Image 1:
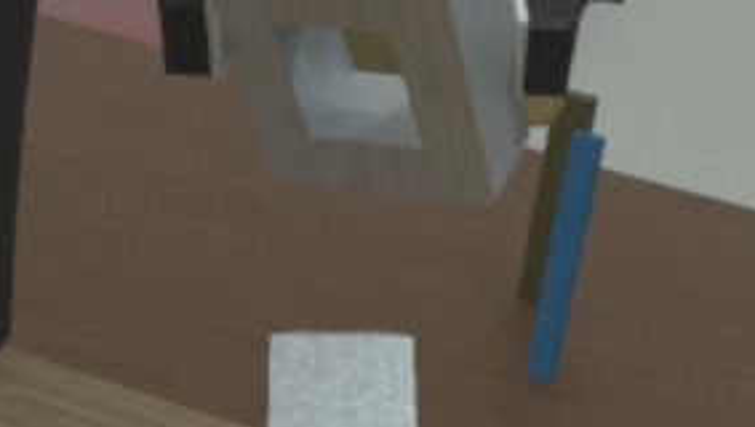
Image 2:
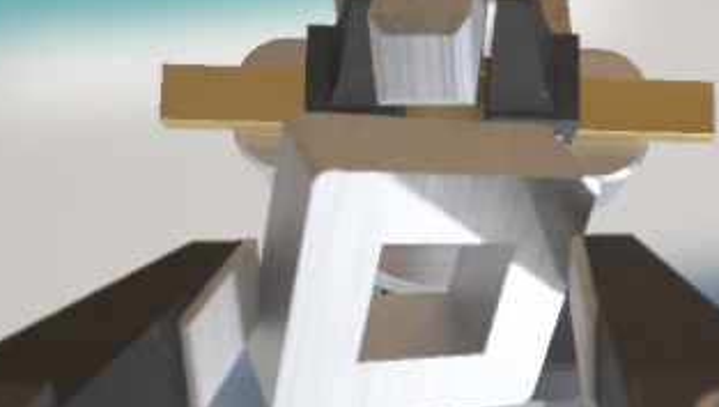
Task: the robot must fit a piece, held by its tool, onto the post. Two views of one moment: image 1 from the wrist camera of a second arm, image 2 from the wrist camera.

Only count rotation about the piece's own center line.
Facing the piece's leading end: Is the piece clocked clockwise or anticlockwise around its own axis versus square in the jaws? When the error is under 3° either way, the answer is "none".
anticlockwise

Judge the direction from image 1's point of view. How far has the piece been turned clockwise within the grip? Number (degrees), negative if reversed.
-17

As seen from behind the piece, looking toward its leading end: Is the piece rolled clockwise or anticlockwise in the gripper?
clockwise

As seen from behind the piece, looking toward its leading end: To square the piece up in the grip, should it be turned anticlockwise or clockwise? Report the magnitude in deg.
17° anticlockwise
